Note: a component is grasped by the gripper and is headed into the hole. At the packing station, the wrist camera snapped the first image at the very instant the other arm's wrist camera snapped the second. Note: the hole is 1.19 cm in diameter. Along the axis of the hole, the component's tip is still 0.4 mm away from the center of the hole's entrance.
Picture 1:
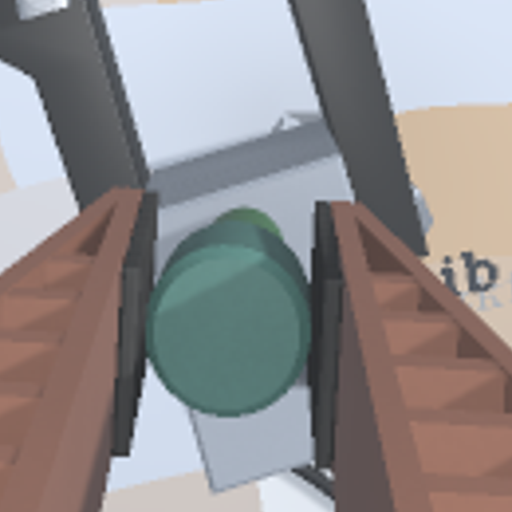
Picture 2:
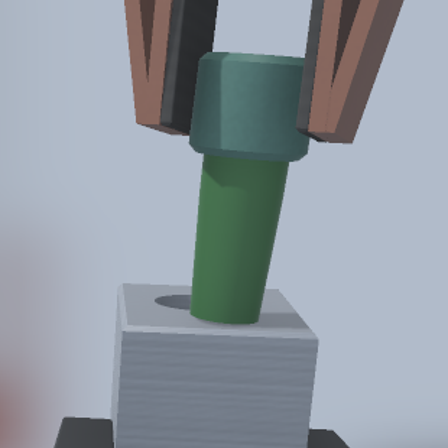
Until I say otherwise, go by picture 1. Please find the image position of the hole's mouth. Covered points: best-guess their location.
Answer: (298, 335)

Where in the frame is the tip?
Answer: (244, 248)

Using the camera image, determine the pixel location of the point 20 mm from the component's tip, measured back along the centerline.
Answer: (235, 291)

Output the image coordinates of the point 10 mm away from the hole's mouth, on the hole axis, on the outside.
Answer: (301, 359)

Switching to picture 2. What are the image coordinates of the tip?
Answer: (223, 316)

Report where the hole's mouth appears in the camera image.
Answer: (194, 302)

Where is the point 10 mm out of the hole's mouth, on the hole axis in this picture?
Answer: (199, 235)

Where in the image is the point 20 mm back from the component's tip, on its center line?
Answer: (244, 172)

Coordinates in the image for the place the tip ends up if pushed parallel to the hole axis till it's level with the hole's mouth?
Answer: (223, 319)

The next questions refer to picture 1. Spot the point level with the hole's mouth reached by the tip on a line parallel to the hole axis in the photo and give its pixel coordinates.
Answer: (244, 247)

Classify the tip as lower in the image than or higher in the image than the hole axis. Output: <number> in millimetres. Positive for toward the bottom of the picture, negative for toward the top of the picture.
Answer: -10.0

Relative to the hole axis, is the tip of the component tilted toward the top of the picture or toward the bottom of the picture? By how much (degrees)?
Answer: 1° up

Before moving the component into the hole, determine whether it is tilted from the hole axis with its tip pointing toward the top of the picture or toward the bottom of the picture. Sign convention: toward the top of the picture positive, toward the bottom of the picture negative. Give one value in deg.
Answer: 1
